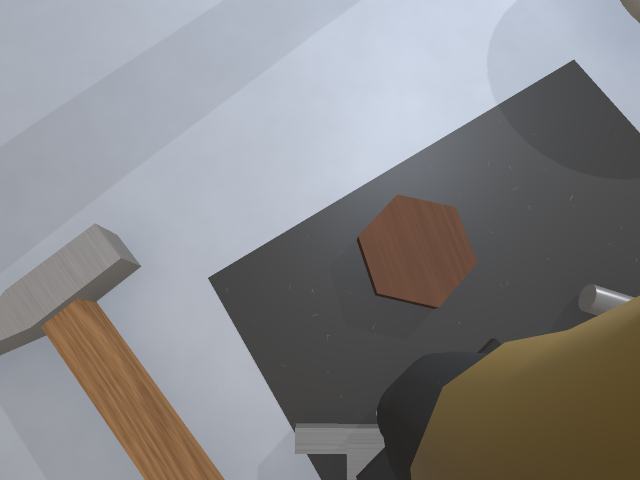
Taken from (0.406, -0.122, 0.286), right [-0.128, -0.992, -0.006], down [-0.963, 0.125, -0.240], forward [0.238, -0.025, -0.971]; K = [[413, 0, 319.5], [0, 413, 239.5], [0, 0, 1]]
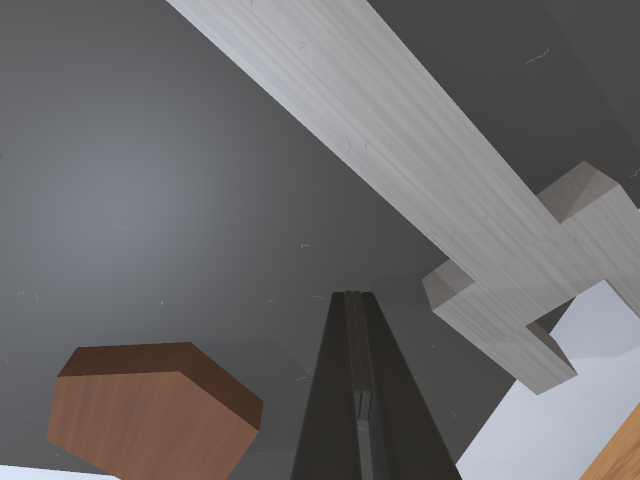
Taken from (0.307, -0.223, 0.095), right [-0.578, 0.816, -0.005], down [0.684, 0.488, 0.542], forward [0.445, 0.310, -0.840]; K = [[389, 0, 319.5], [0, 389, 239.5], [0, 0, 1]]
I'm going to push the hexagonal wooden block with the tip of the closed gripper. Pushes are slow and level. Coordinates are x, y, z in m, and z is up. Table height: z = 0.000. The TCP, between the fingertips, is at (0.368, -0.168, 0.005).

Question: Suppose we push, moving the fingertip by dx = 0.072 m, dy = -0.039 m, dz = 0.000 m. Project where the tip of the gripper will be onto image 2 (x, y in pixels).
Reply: (143, 379)

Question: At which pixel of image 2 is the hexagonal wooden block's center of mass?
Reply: (157, 420)

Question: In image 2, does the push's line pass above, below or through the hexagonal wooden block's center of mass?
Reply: Above it

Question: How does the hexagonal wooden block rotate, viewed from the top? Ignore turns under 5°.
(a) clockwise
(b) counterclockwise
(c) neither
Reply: b
